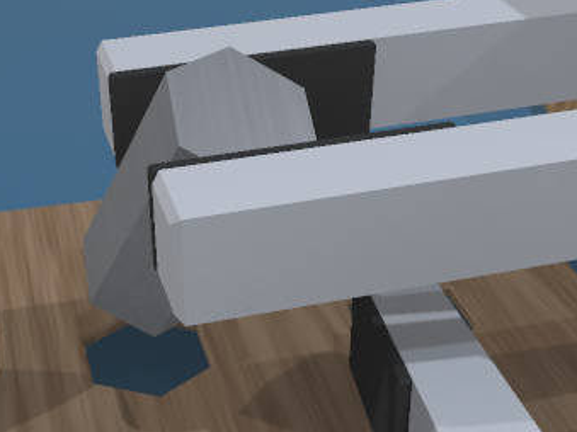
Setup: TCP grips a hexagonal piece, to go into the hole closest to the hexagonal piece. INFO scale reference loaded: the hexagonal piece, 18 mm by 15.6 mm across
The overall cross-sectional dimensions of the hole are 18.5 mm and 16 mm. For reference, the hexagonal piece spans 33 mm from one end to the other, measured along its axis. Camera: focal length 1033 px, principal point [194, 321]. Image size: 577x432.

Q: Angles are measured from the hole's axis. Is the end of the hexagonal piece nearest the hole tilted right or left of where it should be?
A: left
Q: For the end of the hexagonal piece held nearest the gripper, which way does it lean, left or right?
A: right
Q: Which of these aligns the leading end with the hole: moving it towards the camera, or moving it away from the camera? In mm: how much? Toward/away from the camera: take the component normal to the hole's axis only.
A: Away, 1.0 mm
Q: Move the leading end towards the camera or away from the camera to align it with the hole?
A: Away
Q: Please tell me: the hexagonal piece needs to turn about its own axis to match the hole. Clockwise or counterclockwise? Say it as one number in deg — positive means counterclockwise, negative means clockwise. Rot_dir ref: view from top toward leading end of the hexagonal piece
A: -0.7
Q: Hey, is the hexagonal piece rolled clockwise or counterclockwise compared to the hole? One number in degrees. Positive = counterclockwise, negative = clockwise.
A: 0.7
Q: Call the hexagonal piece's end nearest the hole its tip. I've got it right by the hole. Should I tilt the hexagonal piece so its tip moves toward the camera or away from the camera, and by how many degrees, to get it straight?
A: Tip toward the camera, 25.8°
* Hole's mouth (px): [146, 351]
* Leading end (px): [145, 273]
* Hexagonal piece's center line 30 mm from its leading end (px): [233, 133]
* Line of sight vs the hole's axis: 51.5°
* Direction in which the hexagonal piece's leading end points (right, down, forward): [-0.34, 0.45, 0.83]
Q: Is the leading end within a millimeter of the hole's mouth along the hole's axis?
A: No
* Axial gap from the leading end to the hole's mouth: 13.4 mm
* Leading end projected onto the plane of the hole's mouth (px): [148, 355]
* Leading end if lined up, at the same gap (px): [143, 269]
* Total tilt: 31.6°
